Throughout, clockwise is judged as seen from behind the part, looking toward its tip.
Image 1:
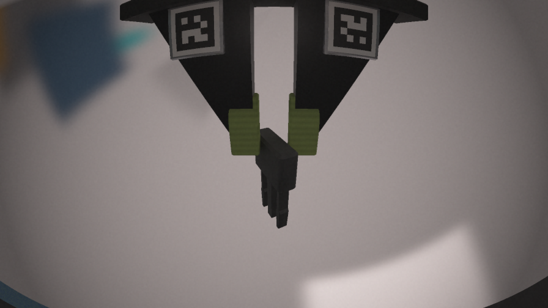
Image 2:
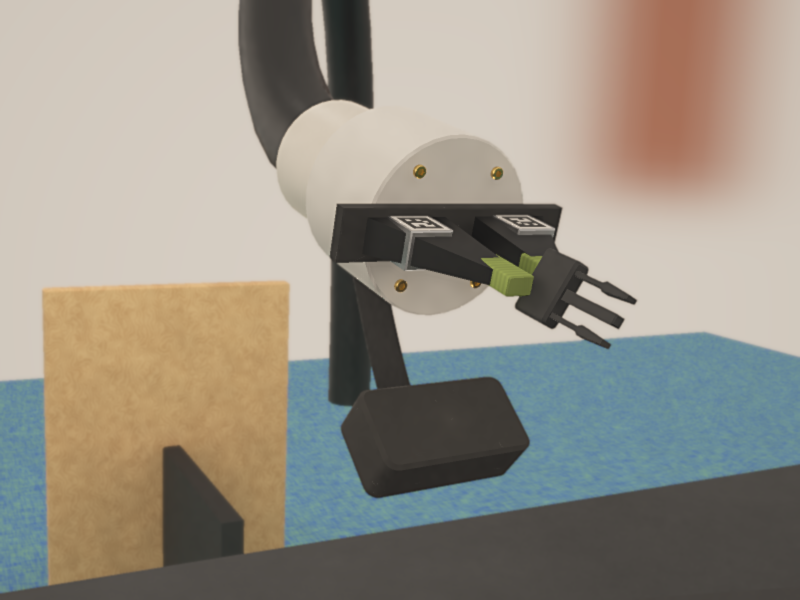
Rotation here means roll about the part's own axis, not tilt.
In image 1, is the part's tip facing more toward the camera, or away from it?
away

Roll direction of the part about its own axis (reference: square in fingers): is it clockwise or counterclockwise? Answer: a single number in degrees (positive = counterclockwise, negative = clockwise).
27
